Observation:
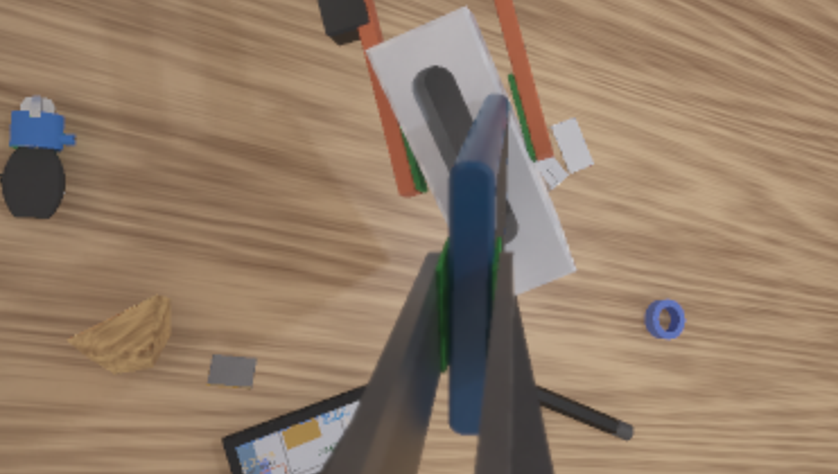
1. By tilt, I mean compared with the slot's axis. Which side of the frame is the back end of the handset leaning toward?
Left

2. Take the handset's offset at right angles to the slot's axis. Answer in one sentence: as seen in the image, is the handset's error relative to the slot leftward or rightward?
Its error is rightward.

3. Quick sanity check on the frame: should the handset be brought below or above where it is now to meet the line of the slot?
Above

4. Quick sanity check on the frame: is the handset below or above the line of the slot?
Below

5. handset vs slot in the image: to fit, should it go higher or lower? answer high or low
high

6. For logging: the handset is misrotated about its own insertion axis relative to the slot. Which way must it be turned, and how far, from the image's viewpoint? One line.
counterclockwise 25 degrees

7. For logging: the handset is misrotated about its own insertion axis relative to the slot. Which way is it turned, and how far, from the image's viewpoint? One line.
clockwise 25 degrees

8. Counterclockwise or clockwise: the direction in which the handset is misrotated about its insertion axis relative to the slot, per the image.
clockwise

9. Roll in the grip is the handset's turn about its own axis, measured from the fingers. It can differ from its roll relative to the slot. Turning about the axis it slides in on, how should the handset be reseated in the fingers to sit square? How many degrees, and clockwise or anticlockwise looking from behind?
2 degrees anticlockwise

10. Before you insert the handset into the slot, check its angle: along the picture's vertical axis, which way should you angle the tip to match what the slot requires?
Down

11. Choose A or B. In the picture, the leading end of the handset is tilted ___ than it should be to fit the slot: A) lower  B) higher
B
